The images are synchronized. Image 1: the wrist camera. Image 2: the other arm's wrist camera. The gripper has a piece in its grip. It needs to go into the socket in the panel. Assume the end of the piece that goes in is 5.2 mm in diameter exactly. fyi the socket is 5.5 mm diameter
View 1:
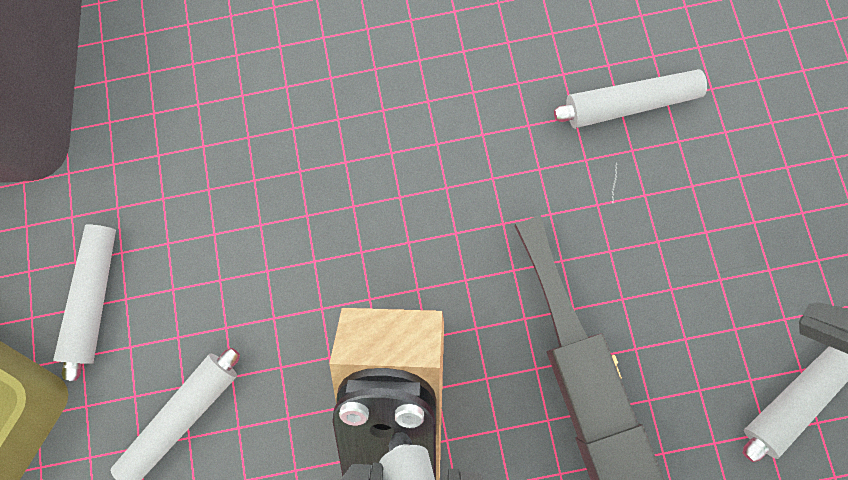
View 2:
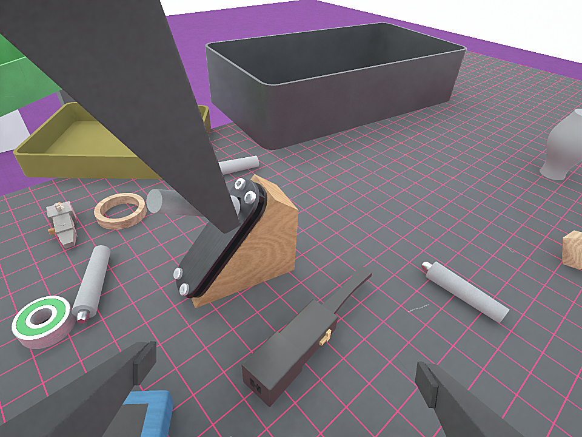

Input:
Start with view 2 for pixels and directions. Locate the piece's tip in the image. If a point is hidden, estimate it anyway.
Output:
(238, 207)

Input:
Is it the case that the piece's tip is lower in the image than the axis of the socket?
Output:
yes

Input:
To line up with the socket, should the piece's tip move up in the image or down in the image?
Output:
up

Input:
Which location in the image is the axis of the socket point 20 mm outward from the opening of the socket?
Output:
(204, 189)

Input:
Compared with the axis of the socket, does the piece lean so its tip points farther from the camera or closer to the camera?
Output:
farther

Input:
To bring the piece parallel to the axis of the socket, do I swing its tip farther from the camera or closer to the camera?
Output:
closer

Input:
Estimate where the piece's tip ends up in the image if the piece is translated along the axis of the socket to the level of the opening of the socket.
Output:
(239, 208)

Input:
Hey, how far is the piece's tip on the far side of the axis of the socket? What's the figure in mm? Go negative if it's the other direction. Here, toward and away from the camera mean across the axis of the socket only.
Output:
-3.2

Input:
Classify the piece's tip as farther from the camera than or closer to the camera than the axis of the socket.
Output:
closer

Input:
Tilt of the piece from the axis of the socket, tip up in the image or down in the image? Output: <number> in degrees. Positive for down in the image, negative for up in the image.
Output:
-10

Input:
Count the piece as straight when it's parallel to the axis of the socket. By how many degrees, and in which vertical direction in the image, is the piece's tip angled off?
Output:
10° up

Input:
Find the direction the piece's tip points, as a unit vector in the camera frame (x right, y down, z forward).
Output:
[0.52, 0.03, 0.85]

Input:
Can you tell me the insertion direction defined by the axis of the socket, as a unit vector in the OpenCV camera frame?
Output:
[0.65, 0.26, 0.71]

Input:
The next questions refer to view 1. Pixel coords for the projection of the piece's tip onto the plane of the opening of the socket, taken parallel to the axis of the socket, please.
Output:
(398, 433)

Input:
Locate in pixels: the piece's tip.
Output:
(398, 436)

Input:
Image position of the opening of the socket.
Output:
(381, 431)

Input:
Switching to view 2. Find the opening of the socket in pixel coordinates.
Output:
(237, 202)

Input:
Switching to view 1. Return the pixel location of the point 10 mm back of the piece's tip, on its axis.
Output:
(408, 478)

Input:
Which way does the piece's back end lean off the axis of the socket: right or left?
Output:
right

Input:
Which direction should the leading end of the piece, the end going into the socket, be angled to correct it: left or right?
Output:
right
